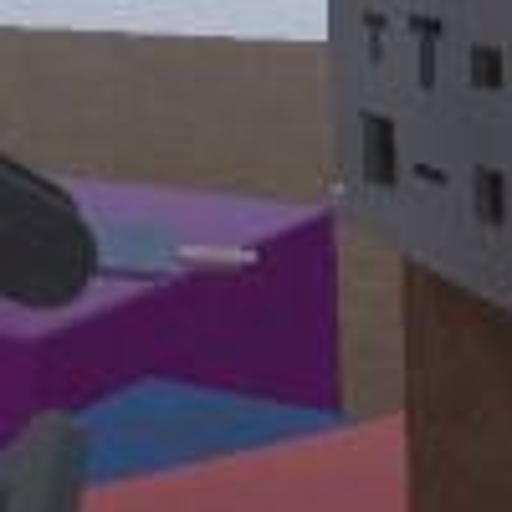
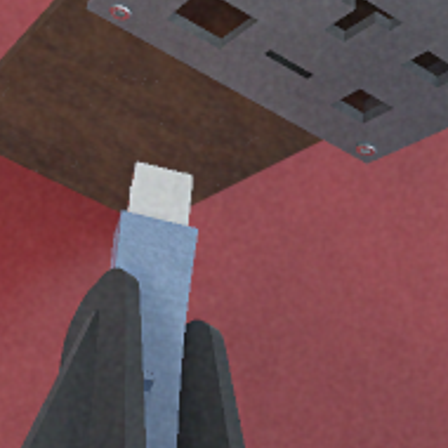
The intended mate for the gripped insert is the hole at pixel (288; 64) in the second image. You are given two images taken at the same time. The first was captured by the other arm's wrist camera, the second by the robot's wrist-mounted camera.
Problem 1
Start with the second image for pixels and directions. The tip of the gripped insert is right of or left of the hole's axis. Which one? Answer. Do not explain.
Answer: Left

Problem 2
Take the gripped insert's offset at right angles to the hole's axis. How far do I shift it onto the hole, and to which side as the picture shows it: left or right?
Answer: 20.3 mm to the right

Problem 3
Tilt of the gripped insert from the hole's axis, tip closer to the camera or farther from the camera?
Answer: Farther

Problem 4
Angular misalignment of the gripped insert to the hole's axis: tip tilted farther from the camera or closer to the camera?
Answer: Farther

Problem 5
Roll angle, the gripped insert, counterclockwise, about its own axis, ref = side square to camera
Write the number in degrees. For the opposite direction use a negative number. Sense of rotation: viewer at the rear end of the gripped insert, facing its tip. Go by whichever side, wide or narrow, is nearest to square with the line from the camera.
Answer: -8

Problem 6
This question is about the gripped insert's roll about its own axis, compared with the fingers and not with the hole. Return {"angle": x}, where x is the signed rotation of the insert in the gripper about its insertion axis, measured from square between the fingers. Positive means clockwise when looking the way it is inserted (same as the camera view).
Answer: {"angle": -23}

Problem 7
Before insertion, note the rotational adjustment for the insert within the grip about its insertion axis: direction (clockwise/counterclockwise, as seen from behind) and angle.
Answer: Clockwise, 23°

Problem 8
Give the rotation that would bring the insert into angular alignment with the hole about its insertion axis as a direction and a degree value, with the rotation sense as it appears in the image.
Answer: clockwise 21 deg

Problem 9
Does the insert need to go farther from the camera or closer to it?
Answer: Closer to the camera, by 4.6 mm.

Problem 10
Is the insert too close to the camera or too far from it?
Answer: Too far

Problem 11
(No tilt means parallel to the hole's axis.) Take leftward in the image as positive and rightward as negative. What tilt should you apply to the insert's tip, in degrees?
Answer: -5°

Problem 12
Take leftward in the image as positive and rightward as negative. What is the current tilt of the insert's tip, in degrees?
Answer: 5°
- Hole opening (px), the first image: (430, 174)
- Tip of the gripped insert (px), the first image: (243, 260)
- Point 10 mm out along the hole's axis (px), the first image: (373, 181)
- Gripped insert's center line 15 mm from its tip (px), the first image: (156, 254)
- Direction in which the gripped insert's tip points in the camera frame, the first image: [0.93, 0.12, 0.36]
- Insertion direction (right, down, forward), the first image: [0.93, -0.08, 0.36]
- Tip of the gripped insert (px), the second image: (163, 171)
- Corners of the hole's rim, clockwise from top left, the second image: (263, 54), (270, 49), (314, 75), (307, 79)
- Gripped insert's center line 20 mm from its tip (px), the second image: (151, 264)
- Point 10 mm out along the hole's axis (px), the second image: (283, 105)
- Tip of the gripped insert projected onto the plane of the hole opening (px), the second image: (189, 59)
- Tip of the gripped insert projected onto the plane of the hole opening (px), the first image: (392, 237)
